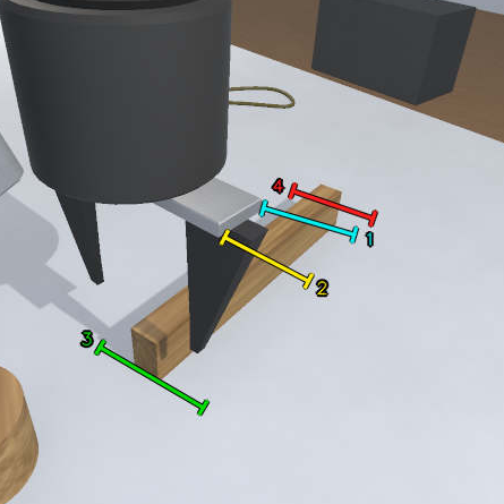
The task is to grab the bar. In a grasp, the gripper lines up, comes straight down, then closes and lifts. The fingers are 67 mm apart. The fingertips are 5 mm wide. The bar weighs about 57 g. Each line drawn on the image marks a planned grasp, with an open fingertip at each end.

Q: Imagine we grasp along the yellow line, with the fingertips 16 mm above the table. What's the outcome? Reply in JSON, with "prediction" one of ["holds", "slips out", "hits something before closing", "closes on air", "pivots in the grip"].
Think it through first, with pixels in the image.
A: Open fingertips: [224, 237] and [308, 281]
Way in: clear.
The fingers overlap it by 12 mm from their tips.
Width at the pads: 17 mm
Once gripped, the pads press on it head-on.
Weight: about 57 g
Center of mass: [254, 265], 9 mm horizontally from the middle of where it's gripped
The pads can hold that.
Answer: {"prediction": "holds"}
